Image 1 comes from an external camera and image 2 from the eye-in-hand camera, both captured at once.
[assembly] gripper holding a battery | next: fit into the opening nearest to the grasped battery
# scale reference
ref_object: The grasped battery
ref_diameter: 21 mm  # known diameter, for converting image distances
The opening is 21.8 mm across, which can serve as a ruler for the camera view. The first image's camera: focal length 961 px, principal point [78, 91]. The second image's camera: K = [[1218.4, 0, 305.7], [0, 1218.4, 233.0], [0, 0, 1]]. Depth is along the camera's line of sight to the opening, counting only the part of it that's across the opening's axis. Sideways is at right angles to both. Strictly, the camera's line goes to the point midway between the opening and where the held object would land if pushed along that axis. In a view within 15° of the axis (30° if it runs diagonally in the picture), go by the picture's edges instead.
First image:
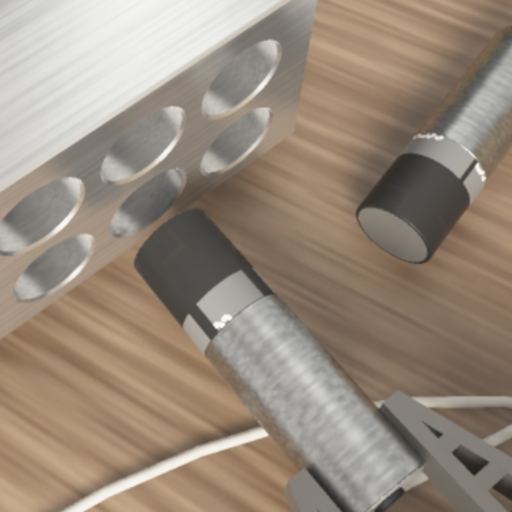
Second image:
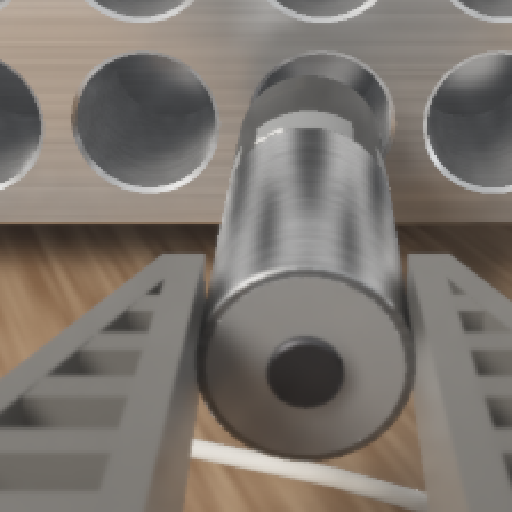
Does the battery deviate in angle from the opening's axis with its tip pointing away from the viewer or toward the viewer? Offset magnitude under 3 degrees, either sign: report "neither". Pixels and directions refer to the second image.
neither

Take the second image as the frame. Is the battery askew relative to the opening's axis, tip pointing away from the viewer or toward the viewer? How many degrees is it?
0 degrees

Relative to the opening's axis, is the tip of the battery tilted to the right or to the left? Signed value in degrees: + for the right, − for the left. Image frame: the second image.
0

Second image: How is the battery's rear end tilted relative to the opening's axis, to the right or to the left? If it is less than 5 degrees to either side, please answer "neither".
neither
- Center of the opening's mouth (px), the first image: [148, 204]
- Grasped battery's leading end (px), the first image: [168, 239]
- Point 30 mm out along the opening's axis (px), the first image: [230, 299]
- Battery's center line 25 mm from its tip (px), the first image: [238, 321]
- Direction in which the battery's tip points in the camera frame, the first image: [-0.57, -0.65, 0.50]
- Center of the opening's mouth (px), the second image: [321, 123]
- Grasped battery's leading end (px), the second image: [309, 143]
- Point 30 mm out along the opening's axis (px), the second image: [323, 190]
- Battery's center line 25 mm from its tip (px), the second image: [308, 203]
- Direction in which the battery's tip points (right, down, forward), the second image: [0.01, -0.37, 0.93]
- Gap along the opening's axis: 10.1 mm
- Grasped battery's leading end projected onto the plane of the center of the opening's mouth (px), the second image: [309, 123]
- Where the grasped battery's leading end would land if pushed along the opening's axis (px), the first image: [142, 208]
